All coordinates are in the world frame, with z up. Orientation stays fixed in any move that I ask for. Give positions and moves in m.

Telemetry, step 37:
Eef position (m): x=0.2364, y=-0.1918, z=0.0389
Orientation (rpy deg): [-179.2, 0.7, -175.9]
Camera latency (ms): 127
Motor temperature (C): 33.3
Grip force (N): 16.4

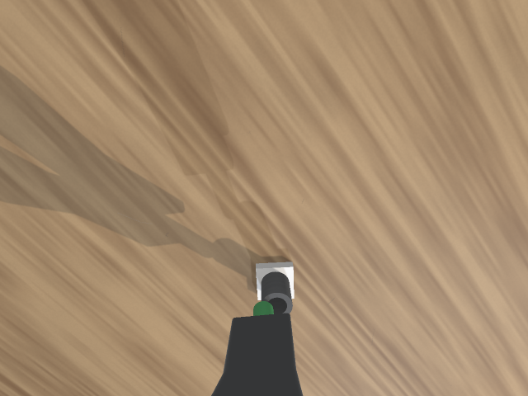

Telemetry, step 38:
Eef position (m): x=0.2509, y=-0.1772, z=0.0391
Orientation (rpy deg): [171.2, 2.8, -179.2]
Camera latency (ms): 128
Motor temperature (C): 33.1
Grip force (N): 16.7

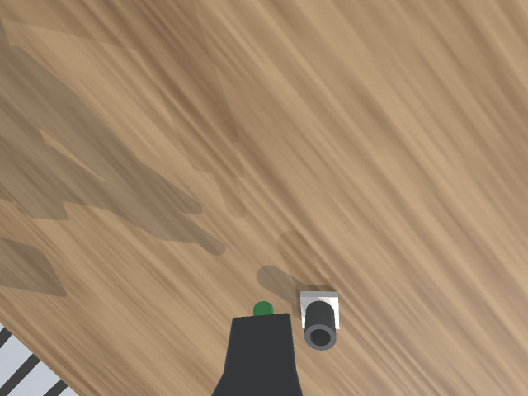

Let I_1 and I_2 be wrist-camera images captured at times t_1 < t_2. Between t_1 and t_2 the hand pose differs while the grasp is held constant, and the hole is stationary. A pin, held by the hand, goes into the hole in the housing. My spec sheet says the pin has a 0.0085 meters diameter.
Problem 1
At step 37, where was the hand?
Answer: x=0.2364, y=-0.1918, z=0.0389
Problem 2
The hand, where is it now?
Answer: x=0.2509, y=-0.1772, z=0.0391
